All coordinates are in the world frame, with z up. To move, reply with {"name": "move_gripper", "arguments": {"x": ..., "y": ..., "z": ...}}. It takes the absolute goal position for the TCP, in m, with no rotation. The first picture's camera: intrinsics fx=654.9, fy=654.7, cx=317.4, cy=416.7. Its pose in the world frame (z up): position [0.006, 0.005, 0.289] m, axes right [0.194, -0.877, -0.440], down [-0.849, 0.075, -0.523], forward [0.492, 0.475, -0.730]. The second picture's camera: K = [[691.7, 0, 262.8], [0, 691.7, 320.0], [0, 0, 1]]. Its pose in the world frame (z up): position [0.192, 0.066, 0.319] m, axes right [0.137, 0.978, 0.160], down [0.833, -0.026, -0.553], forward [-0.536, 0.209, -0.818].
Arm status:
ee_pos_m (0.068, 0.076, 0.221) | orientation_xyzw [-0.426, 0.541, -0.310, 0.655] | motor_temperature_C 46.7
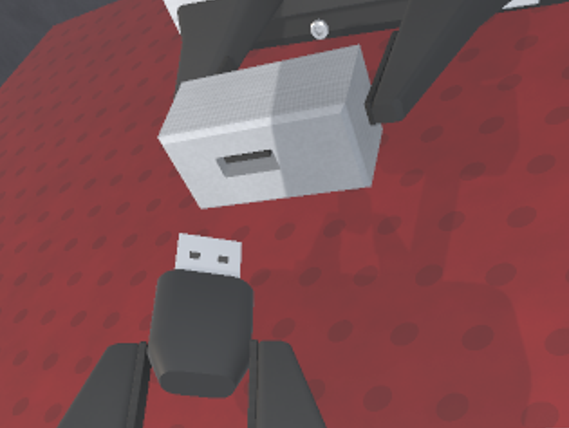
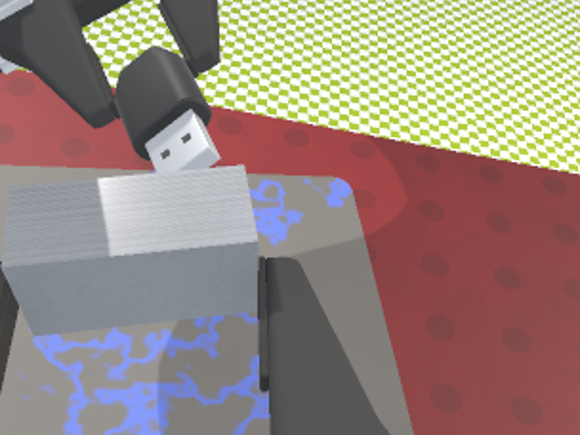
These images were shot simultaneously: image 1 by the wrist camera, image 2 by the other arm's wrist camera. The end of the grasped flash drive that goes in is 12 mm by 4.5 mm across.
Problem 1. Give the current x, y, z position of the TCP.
(0.068, 0.076, 0.221)
